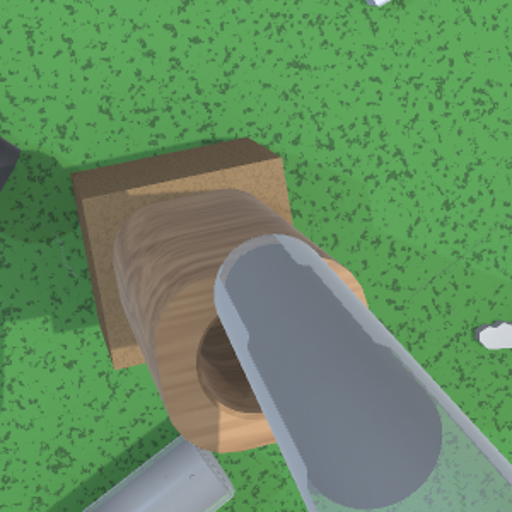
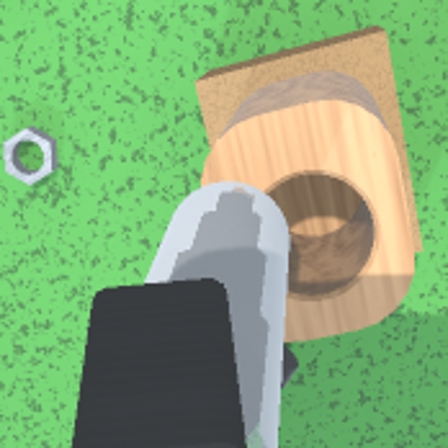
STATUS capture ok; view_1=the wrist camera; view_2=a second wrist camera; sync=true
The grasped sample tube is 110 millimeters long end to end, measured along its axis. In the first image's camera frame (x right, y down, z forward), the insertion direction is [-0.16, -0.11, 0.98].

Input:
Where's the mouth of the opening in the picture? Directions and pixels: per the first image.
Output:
[258, 359]

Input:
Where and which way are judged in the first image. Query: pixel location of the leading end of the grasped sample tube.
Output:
[271, 290]

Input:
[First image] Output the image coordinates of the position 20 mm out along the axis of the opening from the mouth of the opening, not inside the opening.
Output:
[289, 401]

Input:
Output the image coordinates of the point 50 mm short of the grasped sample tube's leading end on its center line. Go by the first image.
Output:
[347, 404]

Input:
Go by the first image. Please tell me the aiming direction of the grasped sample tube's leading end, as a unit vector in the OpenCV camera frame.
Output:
[-0.09, -0.12, 0.99]

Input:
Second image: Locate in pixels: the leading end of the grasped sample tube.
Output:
[228, 240]

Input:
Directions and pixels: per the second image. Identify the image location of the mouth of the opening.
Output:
[312, 237]

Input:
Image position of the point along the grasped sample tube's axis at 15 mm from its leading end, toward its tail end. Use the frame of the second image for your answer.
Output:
[221, 268]

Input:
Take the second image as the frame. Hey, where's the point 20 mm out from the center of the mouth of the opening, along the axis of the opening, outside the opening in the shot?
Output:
[311, 265]

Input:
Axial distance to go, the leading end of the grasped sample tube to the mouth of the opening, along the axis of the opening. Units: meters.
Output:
0.0045 m

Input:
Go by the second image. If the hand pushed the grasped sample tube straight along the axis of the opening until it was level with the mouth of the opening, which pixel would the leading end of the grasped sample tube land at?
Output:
[230, 234]

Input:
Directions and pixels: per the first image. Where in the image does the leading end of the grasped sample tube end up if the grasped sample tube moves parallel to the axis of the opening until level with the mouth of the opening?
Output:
[264, 283]

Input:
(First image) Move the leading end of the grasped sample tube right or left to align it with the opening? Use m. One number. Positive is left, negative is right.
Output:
0.0011

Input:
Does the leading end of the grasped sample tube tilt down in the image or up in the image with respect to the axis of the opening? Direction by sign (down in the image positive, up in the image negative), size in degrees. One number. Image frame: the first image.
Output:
-0.4

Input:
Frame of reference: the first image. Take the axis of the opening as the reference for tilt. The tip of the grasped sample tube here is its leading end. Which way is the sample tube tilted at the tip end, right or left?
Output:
Right

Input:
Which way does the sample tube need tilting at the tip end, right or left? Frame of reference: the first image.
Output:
Left

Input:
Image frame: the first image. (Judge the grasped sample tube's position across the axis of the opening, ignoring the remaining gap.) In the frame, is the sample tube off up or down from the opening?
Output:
up

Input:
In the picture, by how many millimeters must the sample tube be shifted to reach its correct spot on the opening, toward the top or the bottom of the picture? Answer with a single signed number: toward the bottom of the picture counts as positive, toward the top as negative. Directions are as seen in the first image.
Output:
+14.2 mm
